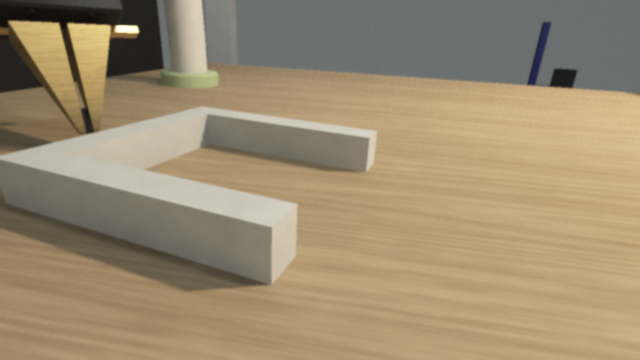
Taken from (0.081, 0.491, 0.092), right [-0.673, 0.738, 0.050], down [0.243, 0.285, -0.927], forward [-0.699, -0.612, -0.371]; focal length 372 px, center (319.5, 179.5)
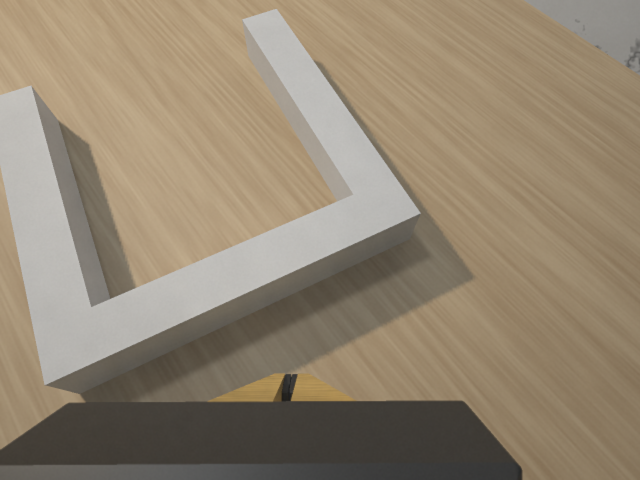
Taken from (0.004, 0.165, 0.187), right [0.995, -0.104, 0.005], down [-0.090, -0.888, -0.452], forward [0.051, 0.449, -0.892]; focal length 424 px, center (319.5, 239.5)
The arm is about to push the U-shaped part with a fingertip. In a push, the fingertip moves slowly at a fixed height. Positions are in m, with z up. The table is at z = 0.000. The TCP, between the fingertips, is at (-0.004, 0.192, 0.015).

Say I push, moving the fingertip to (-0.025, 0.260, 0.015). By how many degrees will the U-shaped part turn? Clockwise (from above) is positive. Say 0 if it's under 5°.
0

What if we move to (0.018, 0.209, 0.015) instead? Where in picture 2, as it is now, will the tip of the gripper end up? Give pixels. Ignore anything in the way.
(340, 331)
